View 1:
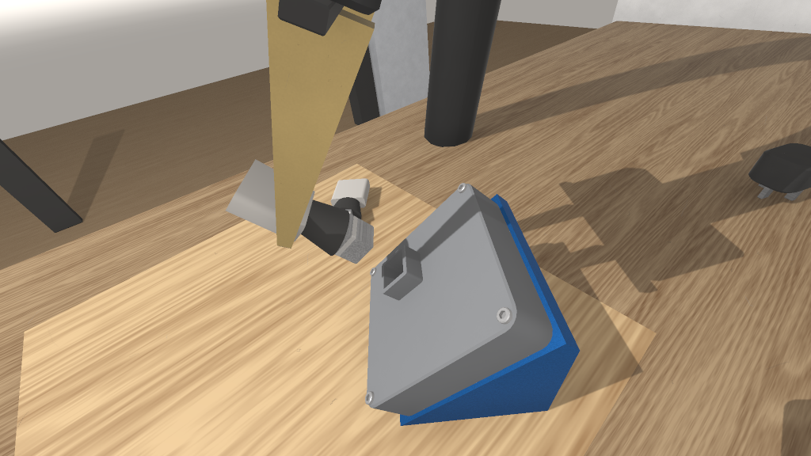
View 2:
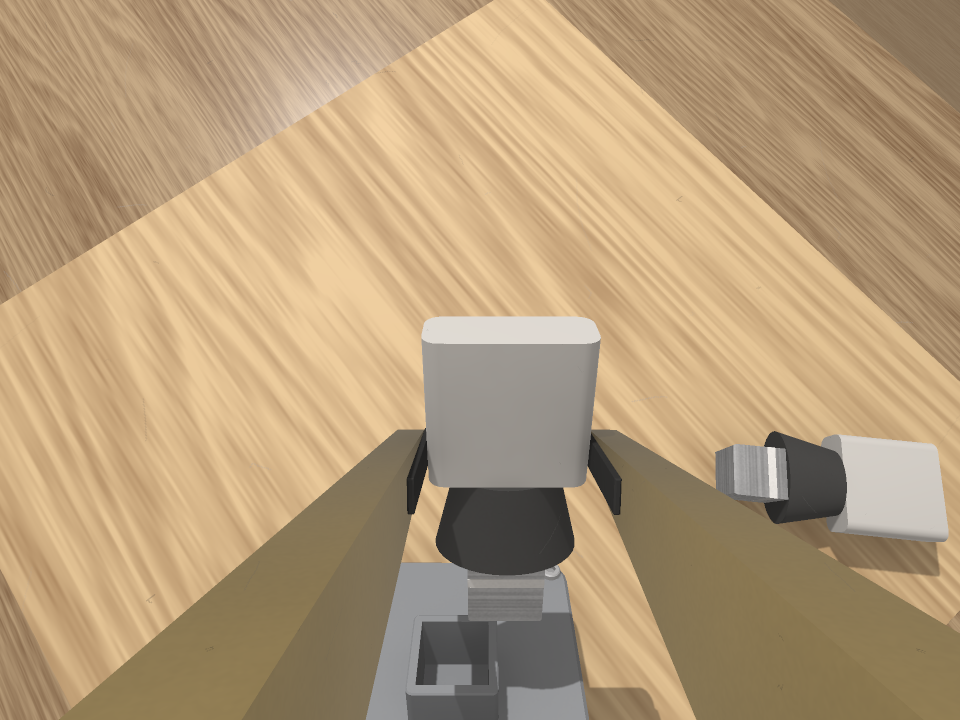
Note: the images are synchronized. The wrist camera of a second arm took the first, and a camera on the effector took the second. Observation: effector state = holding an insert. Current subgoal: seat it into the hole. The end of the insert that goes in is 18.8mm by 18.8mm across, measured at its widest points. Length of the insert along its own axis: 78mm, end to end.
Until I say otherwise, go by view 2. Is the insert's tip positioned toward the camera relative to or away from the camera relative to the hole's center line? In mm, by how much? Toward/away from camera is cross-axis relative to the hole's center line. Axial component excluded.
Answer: Away, 4.4 mm

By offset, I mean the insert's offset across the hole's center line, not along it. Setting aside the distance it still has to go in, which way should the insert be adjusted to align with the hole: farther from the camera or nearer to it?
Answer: Nearer

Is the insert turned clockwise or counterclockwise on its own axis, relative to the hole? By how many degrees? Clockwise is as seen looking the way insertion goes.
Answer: 0°

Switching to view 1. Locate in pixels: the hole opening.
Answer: (393, 268)

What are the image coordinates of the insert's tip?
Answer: (365, 245)

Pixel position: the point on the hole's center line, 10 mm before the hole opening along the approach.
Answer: (379, 262)

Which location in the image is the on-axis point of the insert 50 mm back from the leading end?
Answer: (291, 208)

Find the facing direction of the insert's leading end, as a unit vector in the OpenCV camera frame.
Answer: [0.77, 0.44, 0.46]

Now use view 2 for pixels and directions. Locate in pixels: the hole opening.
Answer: (453, 651)

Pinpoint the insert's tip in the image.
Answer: (503, 592)

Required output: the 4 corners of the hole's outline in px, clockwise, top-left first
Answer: (422, 621), (488, 621), (488, 685), (415, 684)

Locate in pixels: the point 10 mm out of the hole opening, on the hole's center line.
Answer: (452, 627)

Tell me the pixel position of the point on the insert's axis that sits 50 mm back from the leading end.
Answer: (507, 440)

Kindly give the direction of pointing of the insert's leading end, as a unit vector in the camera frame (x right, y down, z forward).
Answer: [0.00, 0.89, 0.46]

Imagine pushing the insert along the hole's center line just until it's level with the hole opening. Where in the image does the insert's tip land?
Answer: (502, 637)

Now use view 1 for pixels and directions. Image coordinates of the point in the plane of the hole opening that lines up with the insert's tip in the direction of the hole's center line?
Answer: (388, 256)

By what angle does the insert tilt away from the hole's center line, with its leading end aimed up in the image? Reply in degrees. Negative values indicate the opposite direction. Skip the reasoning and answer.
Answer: 0
